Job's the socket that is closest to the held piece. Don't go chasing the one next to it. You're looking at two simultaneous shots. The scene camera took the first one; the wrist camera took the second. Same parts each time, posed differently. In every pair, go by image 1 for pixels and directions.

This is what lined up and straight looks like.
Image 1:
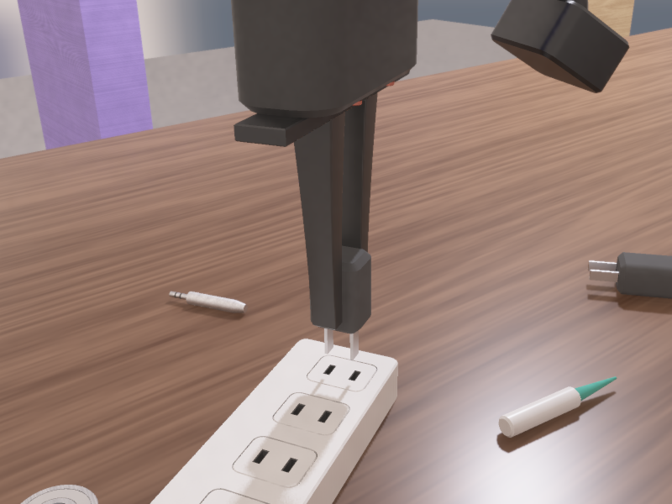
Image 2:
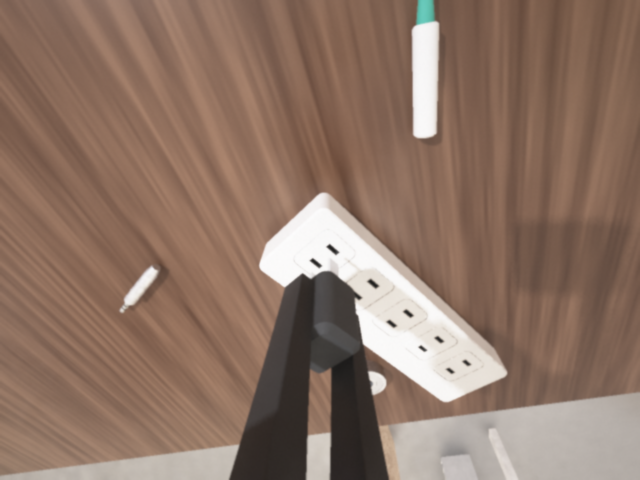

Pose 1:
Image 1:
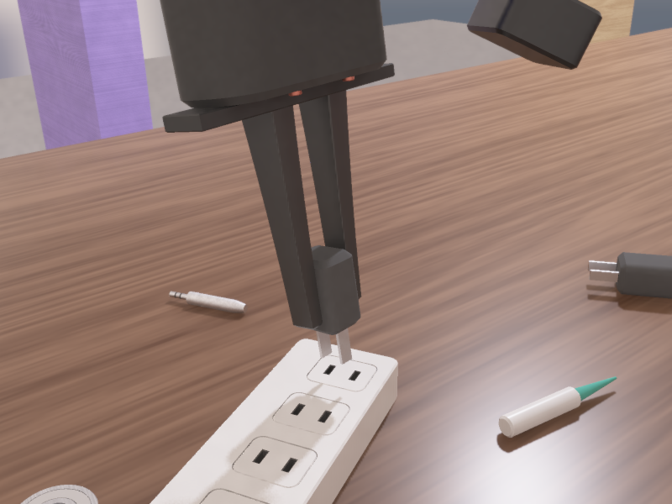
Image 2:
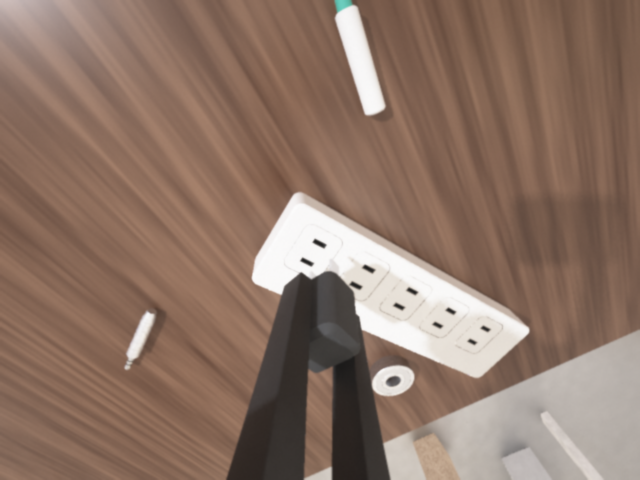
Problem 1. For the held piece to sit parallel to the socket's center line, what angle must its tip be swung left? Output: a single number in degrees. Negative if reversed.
6.9
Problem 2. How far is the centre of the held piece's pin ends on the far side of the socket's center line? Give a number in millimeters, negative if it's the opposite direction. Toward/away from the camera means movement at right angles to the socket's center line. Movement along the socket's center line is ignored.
-4.8
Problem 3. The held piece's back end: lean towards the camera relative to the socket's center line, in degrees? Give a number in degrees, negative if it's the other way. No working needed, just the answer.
-6.8
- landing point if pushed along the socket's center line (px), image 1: (336, 378)
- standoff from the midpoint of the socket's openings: 10.9 mm

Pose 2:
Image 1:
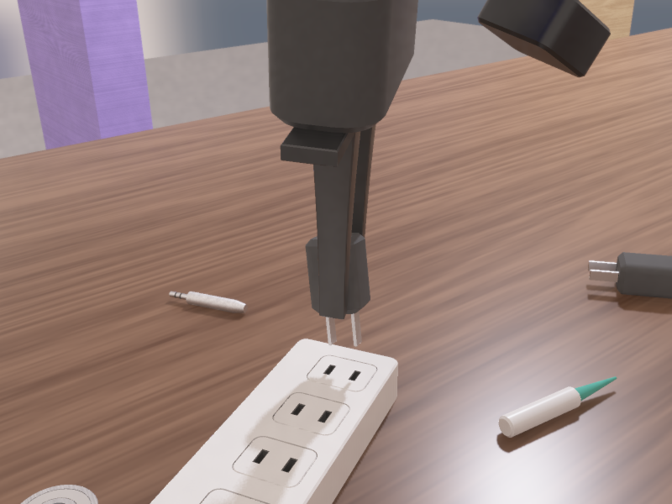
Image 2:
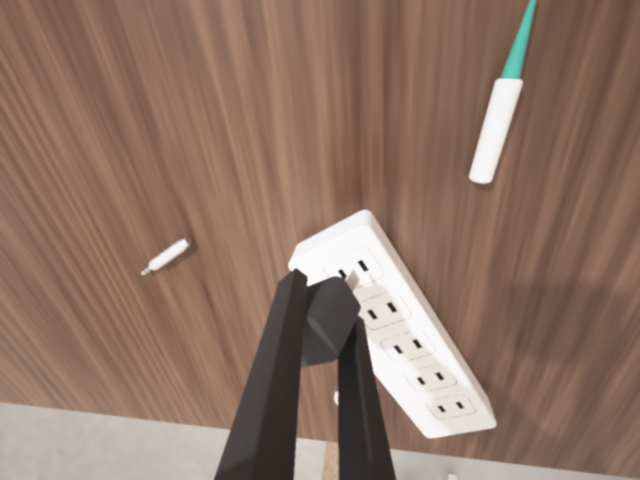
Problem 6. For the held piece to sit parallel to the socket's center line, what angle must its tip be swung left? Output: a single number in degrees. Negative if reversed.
4.4
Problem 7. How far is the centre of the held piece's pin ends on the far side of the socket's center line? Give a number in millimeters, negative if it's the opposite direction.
4.6
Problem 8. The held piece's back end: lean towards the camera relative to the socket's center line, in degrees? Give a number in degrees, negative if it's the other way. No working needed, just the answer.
-14.3
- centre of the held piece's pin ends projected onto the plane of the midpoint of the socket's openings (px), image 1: (345, 366)
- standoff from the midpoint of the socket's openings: 12.6 mm

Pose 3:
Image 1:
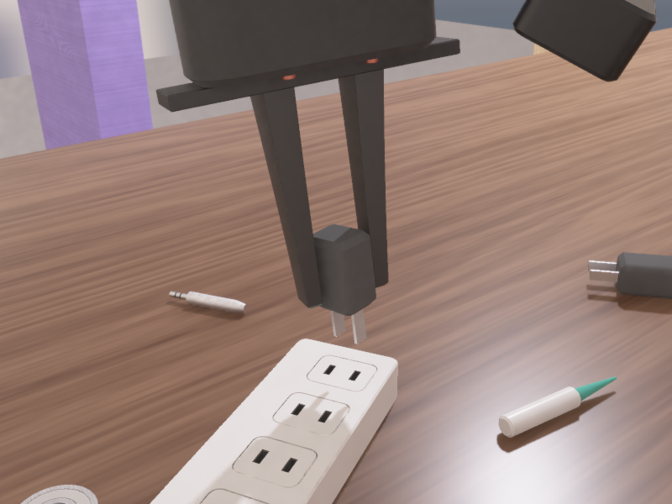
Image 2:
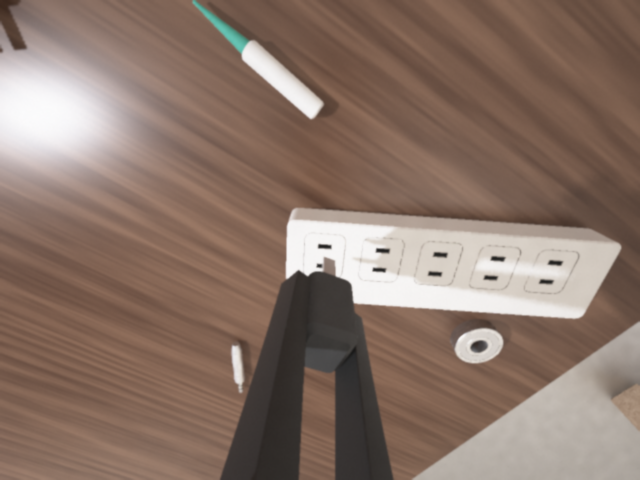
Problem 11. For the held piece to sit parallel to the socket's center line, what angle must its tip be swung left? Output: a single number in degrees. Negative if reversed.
5.7
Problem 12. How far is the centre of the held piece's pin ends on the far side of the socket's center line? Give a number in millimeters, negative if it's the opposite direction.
-1.7
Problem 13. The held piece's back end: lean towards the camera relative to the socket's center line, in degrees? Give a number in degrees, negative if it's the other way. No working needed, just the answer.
-2.1
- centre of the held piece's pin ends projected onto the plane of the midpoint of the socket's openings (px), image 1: (350, 374)
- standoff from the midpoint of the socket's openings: 20.0 mm

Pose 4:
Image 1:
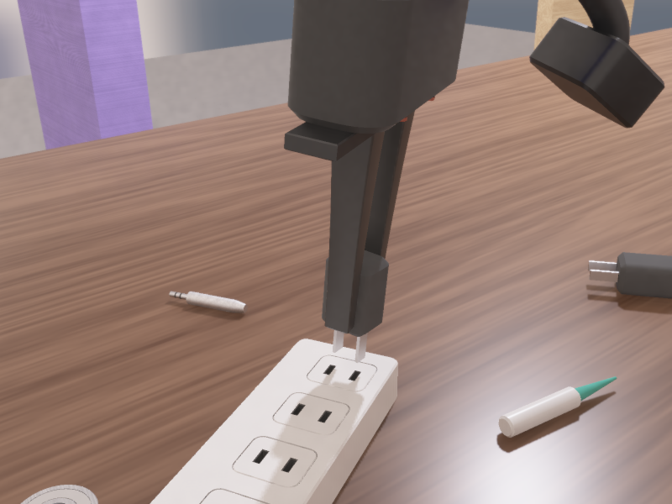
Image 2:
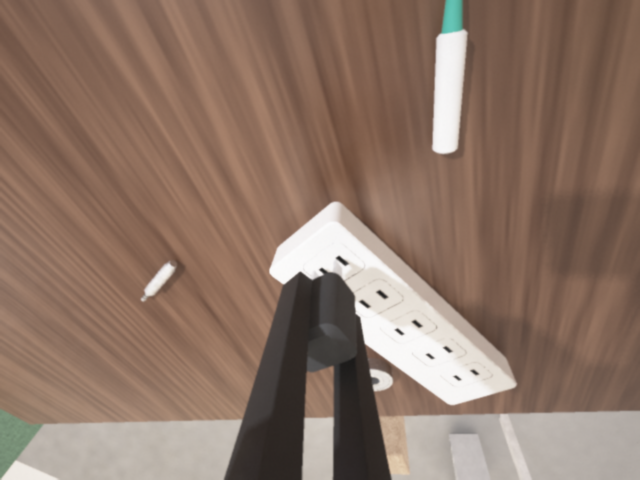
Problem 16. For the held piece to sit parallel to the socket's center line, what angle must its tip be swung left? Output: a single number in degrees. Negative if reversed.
-5.4
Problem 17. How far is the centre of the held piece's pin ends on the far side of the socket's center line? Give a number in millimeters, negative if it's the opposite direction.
4.1
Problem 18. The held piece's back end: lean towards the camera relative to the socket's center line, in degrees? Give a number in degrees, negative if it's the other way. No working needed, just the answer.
-0.3
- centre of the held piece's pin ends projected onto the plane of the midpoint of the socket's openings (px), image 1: (348, 367)
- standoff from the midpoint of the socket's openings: 6.8 mm

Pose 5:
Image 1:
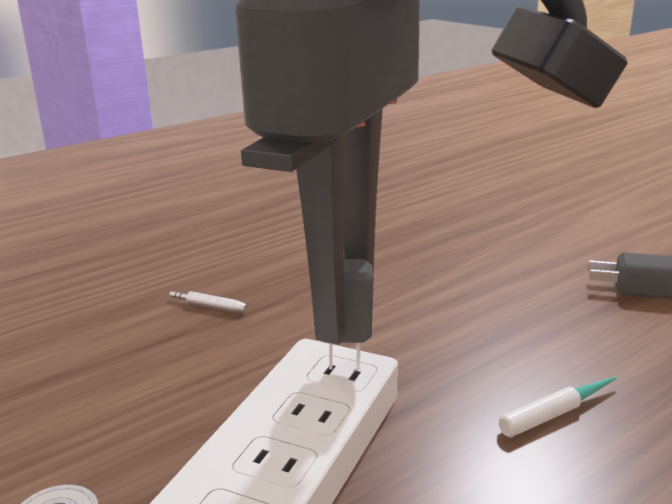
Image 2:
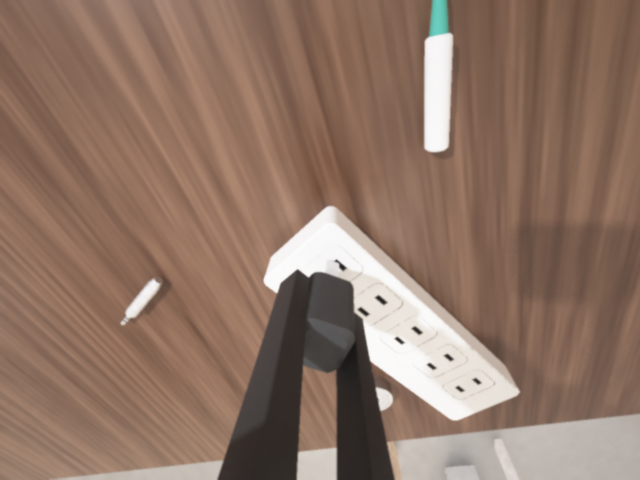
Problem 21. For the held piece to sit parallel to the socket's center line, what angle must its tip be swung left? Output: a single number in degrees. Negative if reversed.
-1.7
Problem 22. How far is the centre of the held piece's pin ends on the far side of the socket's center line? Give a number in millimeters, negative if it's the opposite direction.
2.0
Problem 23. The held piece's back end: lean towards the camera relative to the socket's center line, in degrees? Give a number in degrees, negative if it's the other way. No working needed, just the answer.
-3.4
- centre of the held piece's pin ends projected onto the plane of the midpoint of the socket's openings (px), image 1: (344, 370)
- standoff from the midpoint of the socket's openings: 2.1 mm
